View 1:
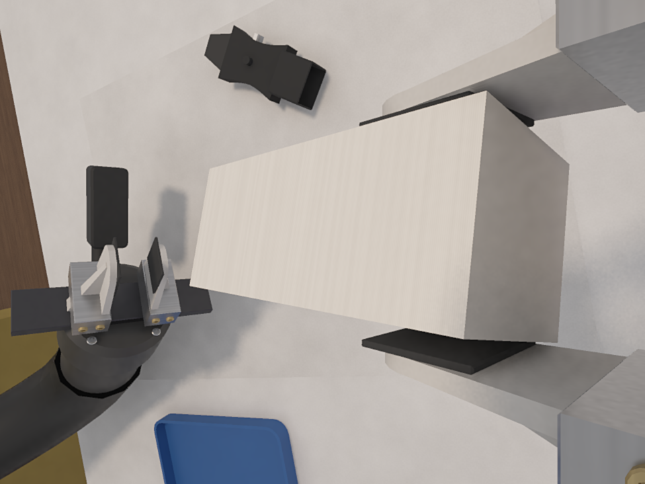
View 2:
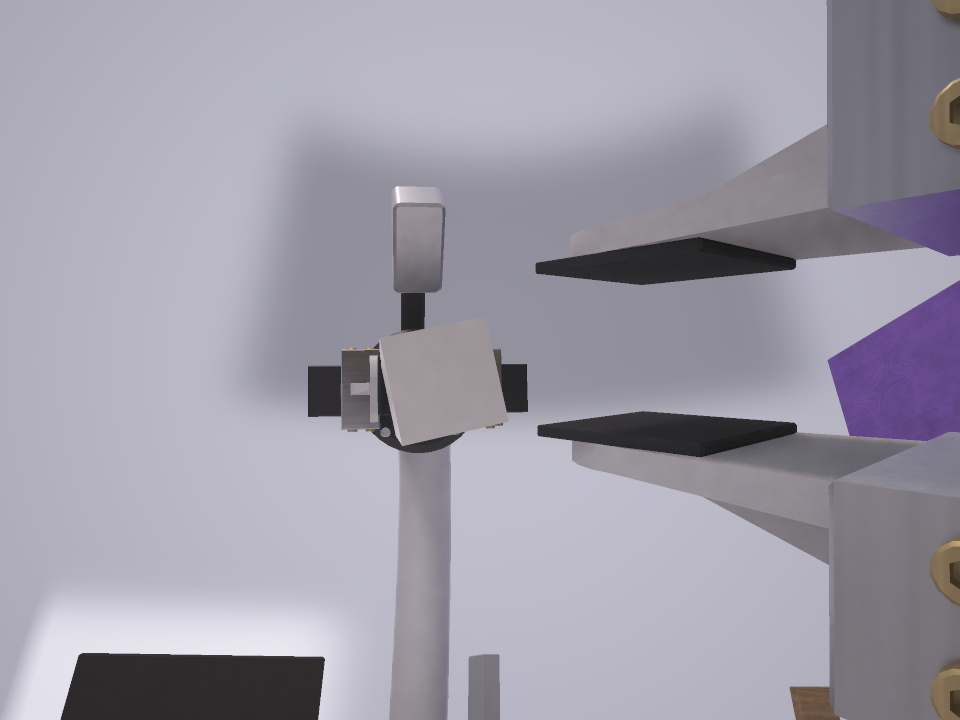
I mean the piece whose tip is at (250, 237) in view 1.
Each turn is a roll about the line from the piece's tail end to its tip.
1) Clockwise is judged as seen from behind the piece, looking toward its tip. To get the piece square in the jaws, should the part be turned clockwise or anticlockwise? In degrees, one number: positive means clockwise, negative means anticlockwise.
-11

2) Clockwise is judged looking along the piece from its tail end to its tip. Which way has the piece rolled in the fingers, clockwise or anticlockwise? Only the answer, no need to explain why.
clockwise

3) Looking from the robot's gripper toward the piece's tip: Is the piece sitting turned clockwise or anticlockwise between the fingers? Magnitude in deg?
clockwise, 11 degrees
